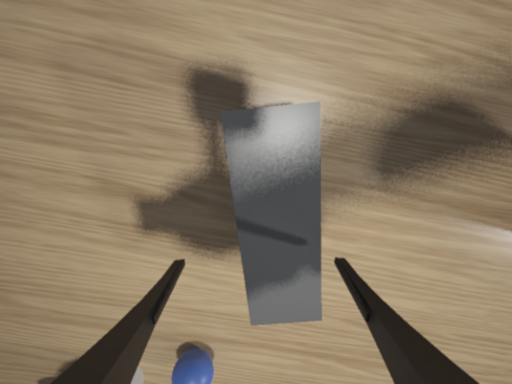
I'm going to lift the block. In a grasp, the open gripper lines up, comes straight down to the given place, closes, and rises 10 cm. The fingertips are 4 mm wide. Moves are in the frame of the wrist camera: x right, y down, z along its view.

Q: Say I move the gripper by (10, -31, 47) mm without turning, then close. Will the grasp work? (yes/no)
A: yes

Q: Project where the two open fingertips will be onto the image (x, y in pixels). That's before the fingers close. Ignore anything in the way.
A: (215, 207) and (326, 205)

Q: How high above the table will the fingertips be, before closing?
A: 17 mm
